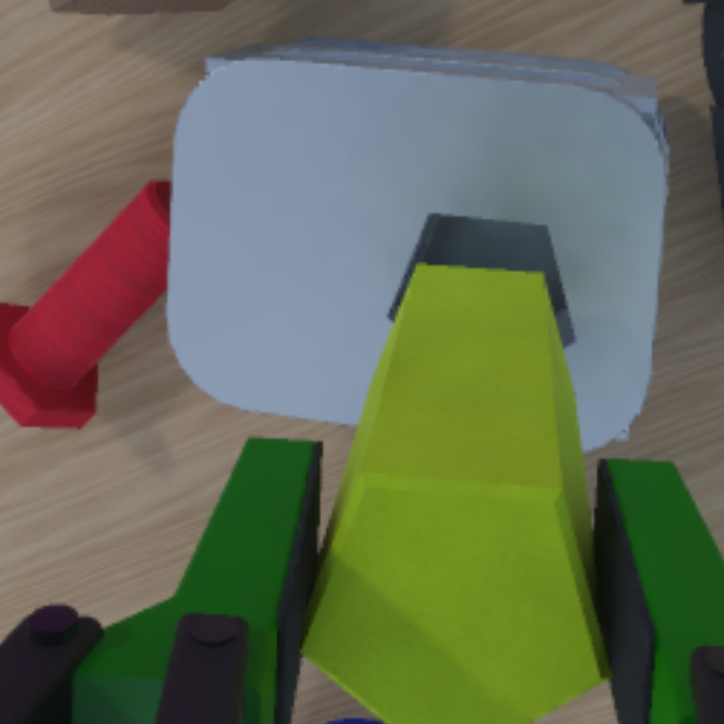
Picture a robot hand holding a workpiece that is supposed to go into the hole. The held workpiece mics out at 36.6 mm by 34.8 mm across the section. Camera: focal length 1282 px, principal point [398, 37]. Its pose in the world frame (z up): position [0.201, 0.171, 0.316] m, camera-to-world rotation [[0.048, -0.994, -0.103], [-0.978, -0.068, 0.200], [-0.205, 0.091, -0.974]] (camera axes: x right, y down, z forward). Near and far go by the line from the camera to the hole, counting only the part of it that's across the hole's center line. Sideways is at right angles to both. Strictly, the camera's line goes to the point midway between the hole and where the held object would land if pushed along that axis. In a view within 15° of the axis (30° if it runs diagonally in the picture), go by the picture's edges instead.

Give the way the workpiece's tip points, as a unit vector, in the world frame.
[0.00, 0.12, -0.99]
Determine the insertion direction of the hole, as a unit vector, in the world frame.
[0.00, 0.00, -1.00]
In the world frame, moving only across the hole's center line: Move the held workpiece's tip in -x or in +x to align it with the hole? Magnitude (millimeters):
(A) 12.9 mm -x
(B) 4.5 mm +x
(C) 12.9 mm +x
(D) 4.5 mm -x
B
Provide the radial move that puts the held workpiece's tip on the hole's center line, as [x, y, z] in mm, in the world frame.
[4.5, 1.3, 0.0]
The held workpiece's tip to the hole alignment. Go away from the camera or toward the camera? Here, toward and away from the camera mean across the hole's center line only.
toward
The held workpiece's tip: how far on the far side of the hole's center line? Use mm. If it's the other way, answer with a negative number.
3.7
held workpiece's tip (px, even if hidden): [475, 350]
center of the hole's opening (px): [482, 299]
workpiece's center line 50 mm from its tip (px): [465, 467]
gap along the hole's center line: 16.7 mm
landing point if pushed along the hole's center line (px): [487, 322]
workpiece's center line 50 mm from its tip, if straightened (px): [423, 464]
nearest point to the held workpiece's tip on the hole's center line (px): [469, 325]
